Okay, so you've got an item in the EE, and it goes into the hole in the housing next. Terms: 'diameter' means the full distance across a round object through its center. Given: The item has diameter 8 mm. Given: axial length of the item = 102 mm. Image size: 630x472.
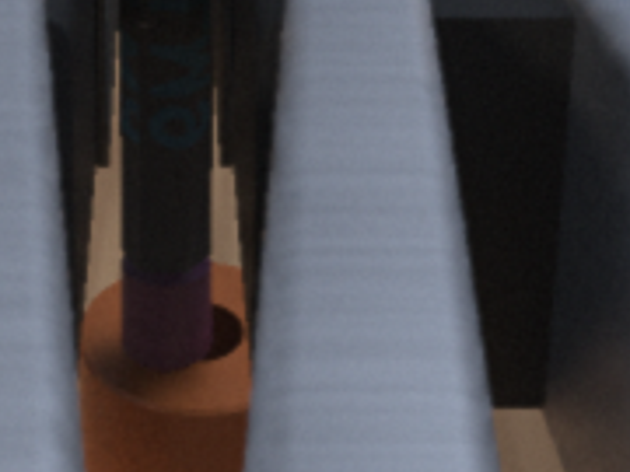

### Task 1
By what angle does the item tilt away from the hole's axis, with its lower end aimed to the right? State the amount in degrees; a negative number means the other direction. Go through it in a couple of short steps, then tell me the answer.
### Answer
Lower end at (166, 352)
20 mm back along its center line: (166, 151)
If it were straight, that would be at (167, 163)
The difference has a component of 1.7 px to the left
At about 11.73 px/mm, that's 1.7 / 11.73 = 0.1 mm
Its top leans asin(0.1 / 20) = 0° that way
So: 0
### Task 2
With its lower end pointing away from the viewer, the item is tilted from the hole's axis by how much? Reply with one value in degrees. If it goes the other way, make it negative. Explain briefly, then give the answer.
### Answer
If it were straight, the item would be seen about 51° from end-on
It's seen about 57° from end-on
Its top leans 57 - 51 = 6° away from the viewer, so its lower end points toward the viewer
So: -6
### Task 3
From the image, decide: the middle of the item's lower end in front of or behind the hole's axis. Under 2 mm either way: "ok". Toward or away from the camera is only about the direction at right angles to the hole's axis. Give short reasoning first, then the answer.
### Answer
Lower end at (166, 352), hole at (196, 330)
Gap along the axis ≈ 0.5 mm
Pushed straight in, it lands at (166, 356)
Its miss has a component of 25.9 px toward the viewer
Scale that way ≈ 7.17 px/mm
Offset = 25.9 / 7.17 = 3.6 mm
So: in front
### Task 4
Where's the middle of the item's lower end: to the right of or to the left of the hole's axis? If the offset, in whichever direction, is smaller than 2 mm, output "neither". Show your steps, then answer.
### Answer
Lower end at (166, 352), hole at (196, 330)
Gap along the axis ≈ 0.5 mm
Pushed straight in, it lands at (166, 356)
Its miss has a component of 30.3 px to the left
Scale that way ≈ 11.06 px/mm
Offset = 30.3 / 11.06 = 2.7 mm
So: left
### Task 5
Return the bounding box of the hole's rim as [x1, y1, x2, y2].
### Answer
[149, 301, 244, 362]
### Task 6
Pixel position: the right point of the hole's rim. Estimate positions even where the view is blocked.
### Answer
(244, 331)
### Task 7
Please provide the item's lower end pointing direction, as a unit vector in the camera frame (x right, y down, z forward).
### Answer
[0.00, 0.95, 0.32]
